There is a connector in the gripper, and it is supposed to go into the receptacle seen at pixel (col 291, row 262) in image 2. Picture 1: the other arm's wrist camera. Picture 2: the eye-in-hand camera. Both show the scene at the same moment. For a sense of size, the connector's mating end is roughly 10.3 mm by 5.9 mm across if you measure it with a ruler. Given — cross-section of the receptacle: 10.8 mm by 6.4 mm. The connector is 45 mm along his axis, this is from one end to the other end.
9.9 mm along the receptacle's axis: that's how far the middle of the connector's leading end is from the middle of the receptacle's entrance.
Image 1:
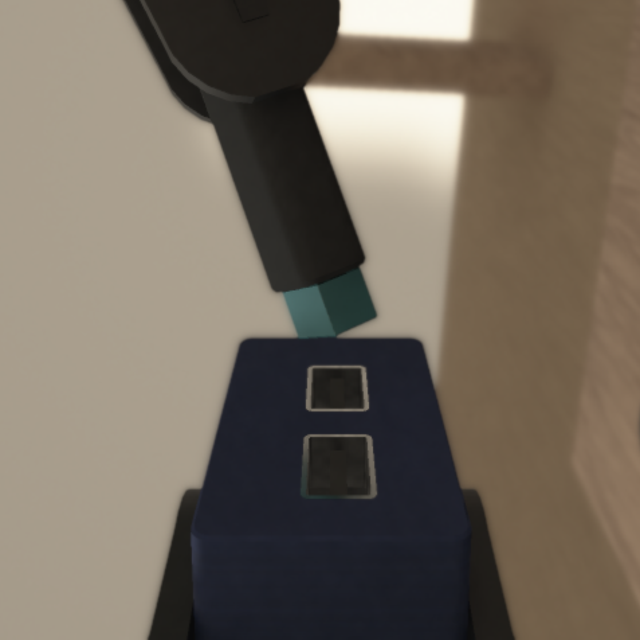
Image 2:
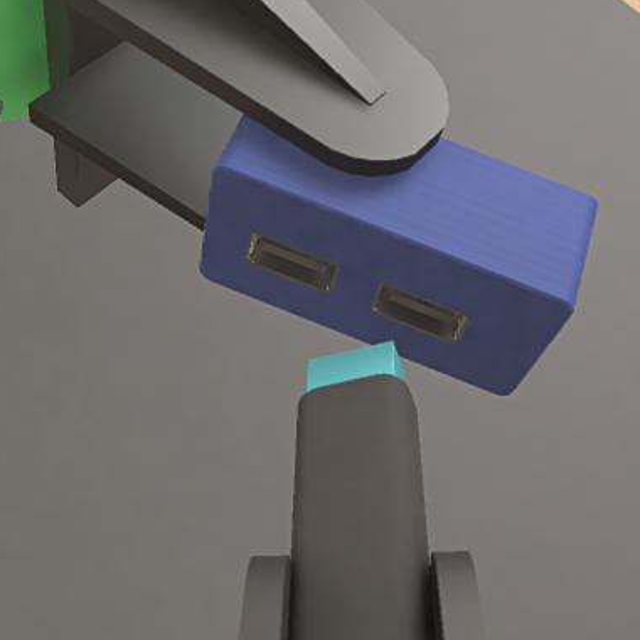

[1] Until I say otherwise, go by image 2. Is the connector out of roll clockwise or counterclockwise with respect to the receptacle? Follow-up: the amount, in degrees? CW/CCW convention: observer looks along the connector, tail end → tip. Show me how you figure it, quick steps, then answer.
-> Across its tip, its midline runs from x=315, y=376 to x=399, y=357
Matched to the receptacle, that would run from x=314, y=359 to x=399, y=373
So it's rolled about 30° counterclockwise
=> 30° counterclockwise

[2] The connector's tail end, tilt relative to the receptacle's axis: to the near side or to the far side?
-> near side

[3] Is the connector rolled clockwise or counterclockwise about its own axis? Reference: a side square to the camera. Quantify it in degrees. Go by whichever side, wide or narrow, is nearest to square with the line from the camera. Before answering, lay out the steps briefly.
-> Across its tip, its midline runs from x=315, y=376 to x=399, y=357
Square to the camera, that would run from x=313, y=367 to x=400, y=365
So it's rolled about 16° counterclockwise
=> 16° counterclockwise

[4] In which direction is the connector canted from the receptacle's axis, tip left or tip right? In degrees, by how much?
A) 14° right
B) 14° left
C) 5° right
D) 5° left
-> B

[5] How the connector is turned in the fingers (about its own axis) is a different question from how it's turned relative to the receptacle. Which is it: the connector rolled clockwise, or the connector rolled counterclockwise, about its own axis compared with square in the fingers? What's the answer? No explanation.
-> counterclockwise

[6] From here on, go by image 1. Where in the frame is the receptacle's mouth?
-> x=338, y=464

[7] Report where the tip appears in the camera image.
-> x=337, y=329

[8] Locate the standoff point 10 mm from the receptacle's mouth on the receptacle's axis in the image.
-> x=338, y=375

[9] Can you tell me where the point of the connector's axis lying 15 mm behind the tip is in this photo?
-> x=293, y=207

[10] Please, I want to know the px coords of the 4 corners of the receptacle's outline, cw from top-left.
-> x=308, y=437, x=366, y=437, x=371, y=496, x=305, y=496

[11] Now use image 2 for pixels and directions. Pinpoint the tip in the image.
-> x=356, y=366

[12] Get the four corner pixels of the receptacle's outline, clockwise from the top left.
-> x=253, y=233, x=336, y=265, x=327, y=291, x=247, y=259

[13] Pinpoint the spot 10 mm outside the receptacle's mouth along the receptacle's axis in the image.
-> x=260, y=329

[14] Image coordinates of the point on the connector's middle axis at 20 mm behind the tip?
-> x=359, y=508

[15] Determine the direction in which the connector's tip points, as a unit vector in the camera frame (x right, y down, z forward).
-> [-0.02, -0.56, 0.83]

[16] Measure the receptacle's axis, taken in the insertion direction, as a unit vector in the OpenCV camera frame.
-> [0.31, -0.73, 0.61]

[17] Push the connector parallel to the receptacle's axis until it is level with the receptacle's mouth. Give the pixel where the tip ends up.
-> x=382, y=298

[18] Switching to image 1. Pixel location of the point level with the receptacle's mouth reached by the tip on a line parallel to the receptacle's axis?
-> x=337, y=407

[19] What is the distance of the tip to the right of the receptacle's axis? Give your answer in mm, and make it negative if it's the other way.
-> -0.1
